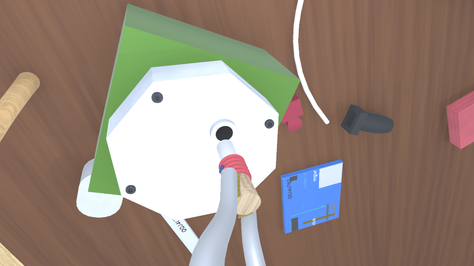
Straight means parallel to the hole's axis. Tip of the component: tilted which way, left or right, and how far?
2° to the right
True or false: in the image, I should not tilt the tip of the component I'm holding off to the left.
False
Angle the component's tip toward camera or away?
away
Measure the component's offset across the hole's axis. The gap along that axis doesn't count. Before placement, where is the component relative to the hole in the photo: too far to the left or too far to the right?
It's too far to the left.
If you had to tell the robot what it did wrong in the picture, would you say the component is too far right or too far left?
I'd say it's too far left.
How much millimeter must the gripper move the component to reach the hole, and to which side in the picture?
2.7 mm to the right
